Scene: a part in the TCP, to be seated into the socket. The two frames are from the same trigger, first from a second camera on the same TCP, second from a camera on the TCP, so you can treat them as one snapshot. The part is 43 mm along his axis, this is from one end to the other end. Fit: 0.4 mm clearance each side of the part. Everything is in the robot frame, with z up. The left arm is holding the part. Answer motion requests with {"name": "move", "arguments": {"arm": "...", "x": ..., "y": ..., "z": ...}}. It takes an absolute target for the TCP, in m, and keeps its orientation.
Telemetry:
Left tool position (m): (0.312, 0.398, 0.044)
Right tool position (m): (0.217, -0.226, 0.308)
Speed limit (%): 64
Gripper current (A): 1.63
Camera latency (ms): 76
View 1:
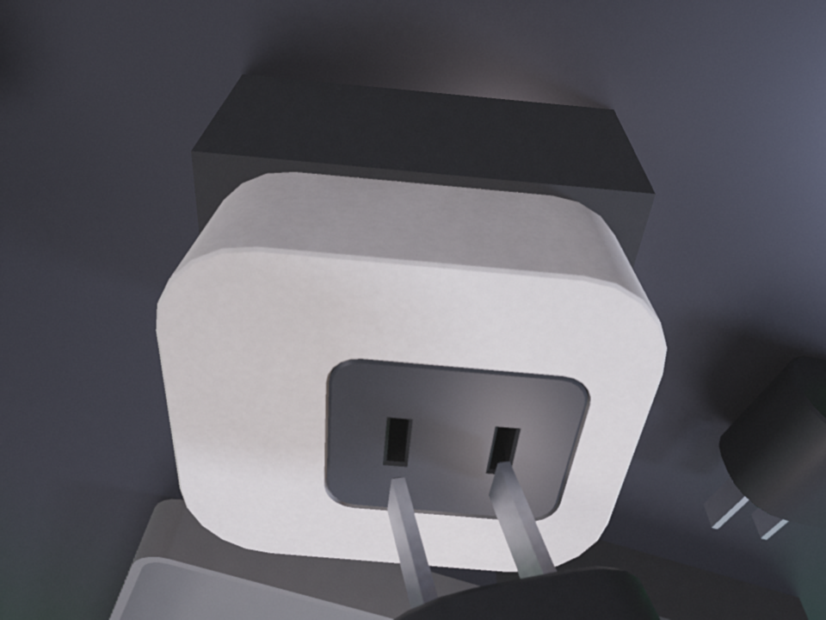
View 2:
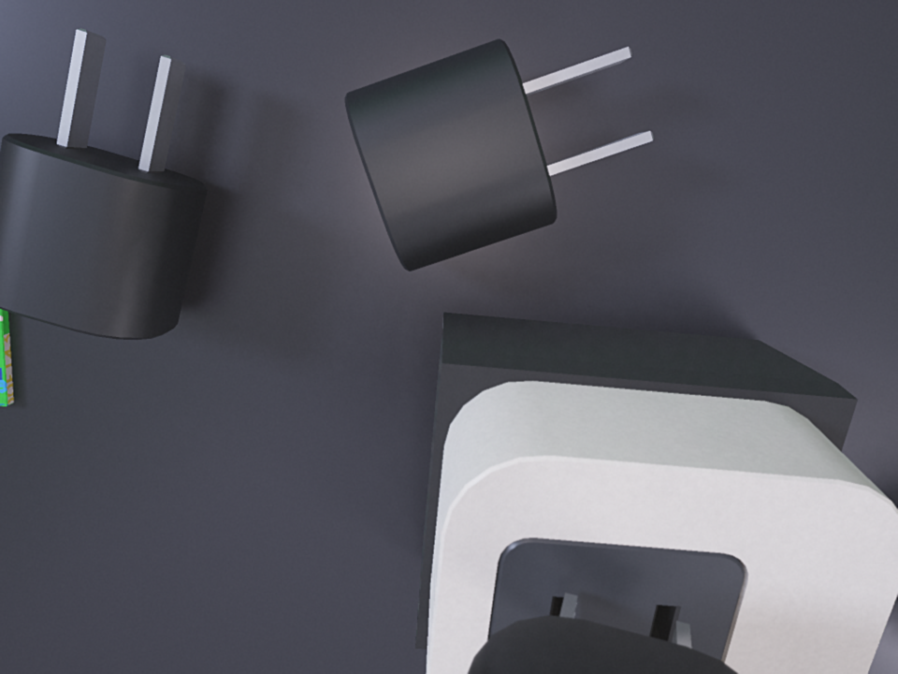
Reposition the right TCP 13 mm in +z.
{"name": "move", "arguments": {"arm": "right", "x": 0.217, "y": -0.226, "z": 0.321}}
